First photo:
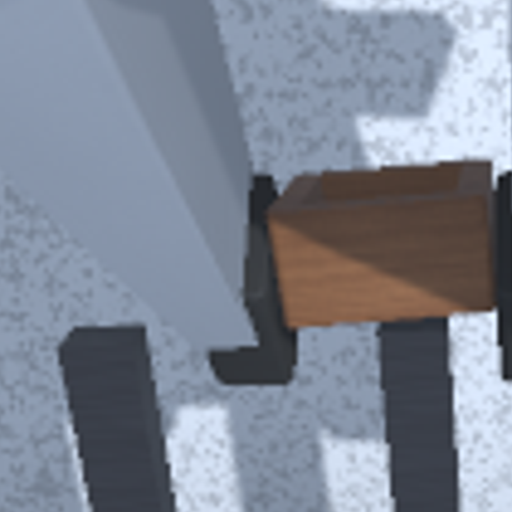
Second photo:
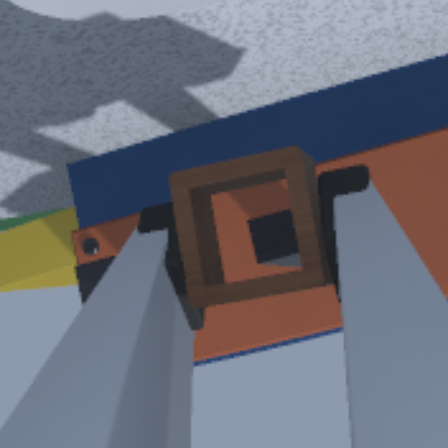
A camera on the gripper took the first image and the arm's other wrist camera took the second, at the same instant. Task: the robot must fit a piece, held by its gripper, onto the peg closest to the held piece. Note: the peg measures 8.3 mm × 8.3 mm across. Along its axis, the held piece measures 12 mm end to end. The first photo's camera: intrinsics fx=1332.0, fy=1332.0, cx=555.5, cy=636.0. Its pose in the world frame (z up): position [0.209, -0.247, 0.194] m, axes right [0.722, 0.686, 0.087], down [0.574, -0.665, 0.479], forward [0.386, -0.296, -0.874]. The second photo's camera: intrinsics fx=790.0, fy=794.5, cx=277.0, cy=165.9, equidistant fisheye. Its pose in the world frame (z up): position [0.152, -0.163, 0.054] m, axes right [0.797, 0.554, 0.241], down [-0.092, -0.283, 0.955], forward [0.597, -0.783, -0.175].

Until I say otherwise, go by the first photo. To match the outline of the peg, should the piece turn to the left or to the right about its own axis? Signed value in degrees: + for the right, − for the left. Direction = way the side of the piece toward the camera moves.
4
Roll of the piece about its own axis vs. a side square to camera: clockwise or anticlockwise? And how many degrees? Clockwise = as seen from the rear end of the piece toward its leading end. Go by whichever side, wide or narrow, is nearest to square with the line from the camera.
7° clockwise
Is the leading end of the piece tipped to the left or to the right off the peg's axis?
right
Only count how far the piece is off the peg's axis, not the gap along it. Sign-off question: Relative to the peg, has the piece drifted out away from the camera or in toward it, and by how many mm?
Out away from the camera, 1 mm
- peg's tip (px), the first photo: [413, 320]
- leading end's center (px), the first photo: [399, 293]
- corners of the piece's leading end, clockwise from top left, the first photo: [314, 277], [501, 261], [497, 312], [284, 330]
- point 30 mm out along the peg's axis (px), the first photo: [391, 38]
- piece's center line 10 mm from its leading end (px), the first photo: [387, 205]
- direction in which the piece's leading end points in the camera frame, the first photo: [0.08, 0.87, 0.48]
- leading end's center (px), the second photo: [262, 231]
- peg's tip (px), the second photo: [273, 236]
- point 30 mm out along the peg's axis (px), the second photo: [237, 225]
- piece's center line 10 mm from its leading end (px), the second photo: [247, 228]
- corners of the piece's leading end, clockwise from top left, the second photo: [191, 181], [313, 154], [336, 284], [212, 306]
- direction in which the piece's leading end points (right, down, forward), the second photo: [0.22, 0.12, 0.97]
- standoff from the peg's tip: 3 mm
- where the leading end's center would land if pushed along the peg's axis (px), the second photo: [265, 232]
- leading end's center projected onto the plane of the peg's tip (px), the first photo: [401, 318]
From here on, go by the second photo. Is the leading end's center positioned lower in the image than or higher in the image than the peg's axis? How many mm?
1 mm higher
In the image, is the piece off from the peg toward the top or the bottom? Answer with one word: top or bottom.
top
